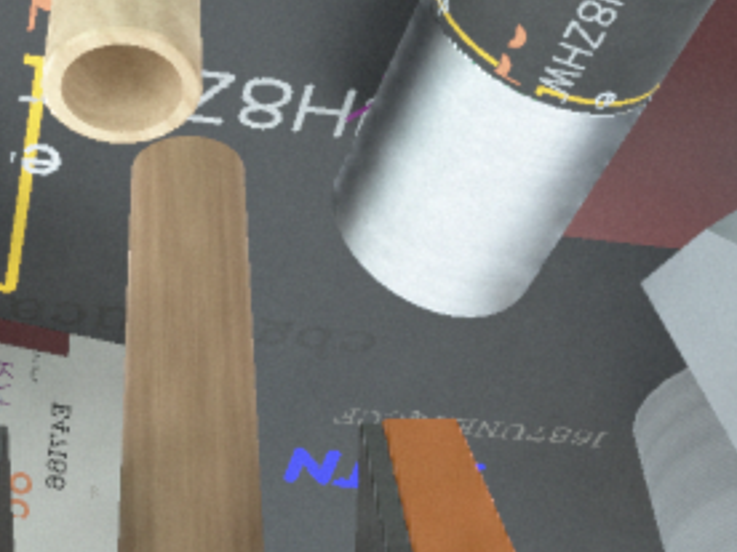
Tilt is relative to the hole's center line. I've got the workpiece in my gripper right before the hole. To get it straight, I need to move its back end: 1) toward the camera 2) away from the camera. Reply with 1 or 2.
1

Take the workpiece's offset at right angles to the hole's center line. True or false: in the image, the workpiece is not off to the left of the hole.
True

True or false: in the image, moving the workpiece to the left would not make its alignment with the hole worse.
True
